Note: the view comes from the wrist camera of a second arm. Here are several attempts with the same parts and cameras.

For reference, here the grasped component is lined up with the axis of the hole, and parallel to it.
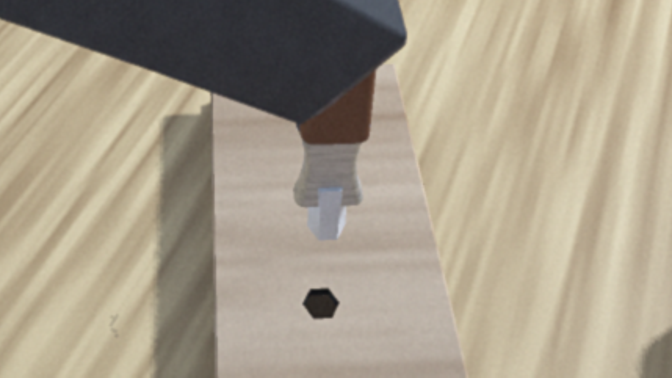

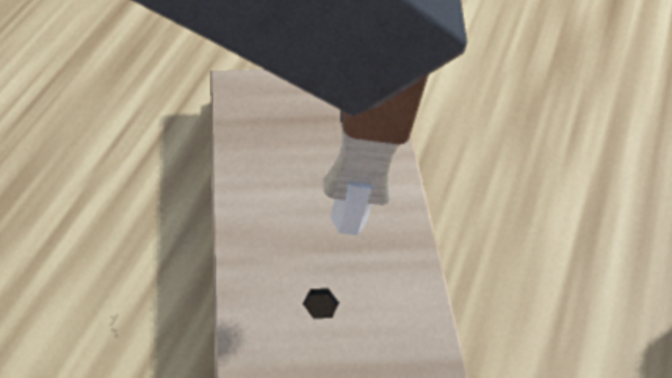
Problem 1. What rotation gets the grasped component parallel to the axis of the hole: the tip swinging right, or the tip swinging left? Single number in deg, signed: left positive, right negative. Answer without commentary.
-6
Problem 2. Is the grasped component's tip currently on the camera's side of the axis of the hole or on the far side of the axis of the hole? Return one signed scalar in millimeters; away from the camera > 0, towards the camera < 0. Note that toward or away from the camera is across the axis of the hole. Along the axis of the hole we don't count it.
3
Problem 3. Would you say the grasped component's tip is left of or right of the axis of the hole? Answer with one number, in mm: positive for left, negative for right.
-3
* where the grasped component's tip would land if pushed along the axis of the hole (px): [342, 287]

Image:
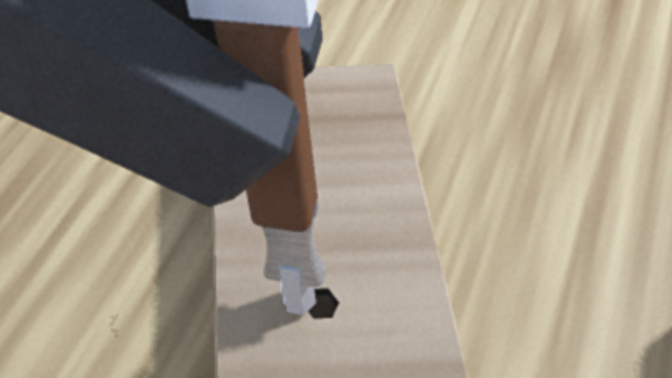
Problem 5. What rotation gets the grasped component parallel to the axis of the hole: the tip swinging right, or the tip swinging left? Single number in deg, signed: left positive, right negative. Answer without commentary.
6
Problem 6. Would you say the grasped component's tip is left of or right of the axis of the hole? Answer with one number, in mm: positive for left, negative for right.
3
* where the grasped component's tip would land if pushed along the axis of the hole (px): [298, 302]

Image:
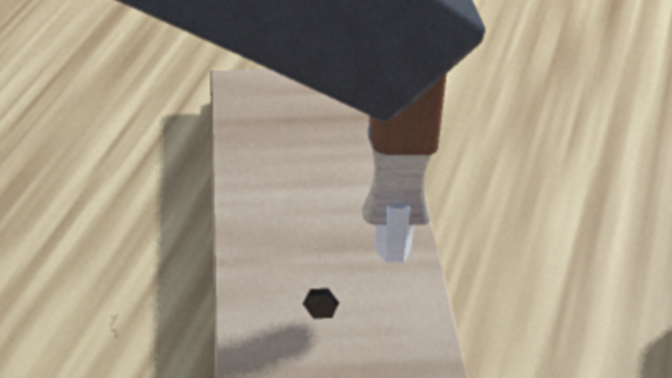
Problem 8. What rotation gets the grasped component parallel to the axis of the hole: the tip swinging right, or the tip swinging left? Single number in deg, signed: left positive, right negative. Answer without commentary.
2
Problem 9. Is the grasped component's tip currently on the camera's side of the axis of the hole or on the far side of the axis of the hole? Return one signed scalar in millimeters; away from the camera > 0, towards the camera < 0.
2
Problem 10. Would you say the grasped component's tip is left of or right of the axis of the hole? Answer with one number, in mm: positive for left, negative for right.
-8
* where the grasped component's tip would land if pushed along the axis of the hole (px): [385, 298]

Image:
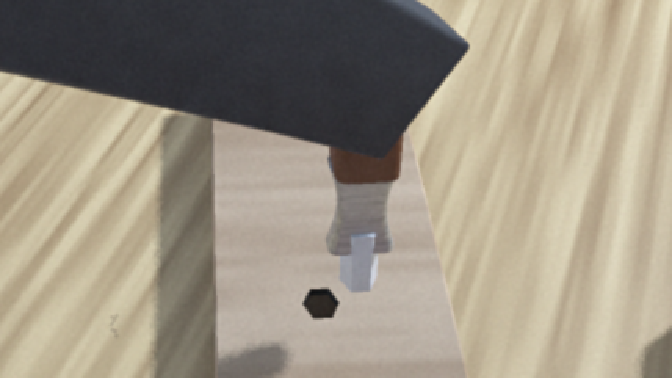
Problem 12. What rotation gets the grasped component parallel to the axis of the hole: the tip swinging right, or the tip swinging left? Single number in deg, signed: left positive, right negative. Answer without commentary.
2
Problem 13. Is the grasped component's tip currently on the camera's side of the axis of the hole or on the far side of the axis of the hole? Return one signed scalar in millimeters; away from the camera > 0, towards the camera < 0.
-2
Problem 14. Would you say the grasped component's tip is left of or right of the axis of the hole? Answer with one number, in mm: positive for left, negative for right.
-4
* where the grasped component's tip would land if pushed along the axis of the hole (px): [353, 322]

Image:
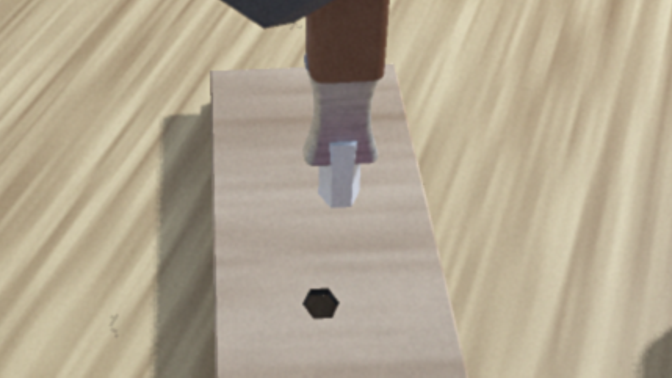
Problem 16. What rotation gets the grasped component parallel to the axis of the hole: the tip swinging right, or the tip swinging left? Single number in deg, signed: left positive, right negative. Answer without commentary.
1
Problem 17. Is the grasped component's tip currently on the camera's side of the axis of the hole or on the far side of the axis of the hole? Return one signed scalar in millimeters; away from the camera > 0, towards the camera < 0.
-3
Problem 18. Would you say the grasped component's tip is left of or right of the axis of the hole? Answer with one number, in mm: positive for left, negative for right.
-1
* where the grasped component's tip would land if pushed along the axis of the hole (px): [328, 323]

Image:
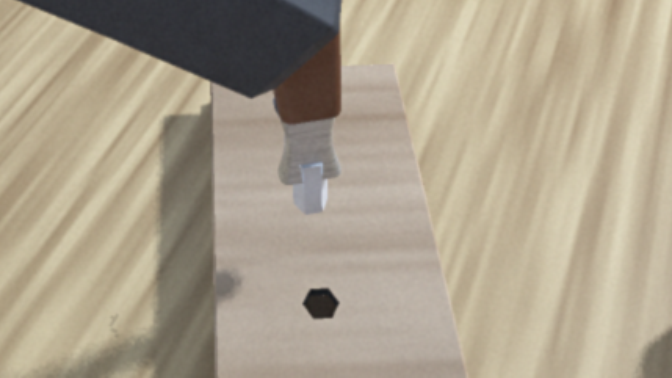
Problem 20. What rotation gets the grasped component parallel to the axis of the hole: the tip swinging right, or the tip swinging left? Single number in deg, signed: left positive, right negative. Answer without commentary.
3
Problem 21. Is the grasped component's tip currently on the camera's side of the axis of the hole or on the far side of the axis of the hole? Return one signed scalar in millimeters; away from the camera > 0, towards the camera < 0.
8
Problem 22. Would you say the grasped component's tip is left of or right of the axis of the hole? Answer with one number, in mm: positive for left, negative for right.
2
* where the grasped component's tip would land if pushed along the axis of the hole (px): [308, 248]

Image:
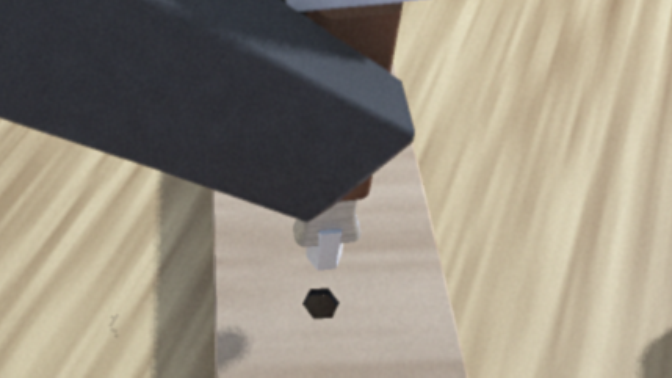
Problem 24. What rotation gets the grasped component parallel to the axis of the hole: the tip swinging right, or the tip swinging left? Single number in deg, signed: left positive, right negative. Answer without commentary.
-1
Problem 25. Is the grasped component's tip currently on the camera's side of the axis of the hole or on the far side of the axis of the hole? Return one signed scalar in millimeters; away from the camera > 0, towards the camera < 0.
0
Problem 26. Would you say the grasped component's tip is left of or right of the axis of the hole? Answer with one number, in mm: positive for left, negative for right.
0
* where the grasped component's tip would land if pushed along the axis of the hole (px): [320, 303]
